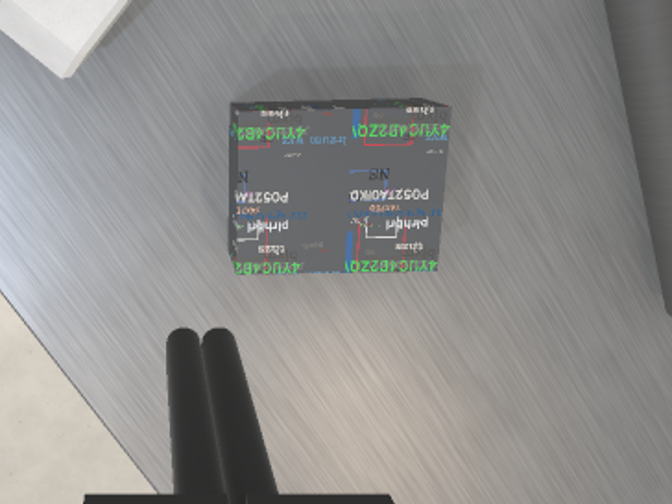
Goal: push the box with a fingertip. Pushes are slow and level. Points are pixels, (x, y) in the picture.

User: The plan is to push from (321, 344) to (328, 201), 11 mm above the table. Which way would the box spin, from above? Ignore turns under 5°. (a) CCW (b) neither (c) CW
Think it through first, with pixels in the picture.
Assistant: In the picture, it goes mostly up.
The center of mass is at (330, 184). Projected to the push's height, it's at (327, 181).
The push's line passes through the center of mass.
Pushing up, through the center of mass, slides it with almost no turn.
Answer: b
